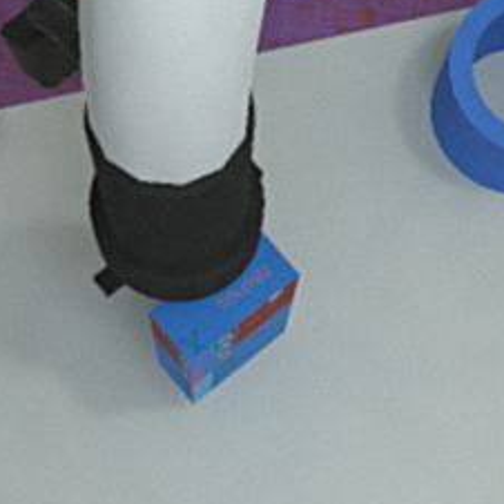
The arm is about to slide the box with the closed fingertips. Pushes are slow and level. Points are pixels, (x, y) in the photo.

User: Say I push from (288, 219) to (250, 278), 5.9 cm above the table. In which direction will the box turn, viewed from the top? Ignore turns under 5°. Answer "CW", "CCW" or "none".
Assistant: none
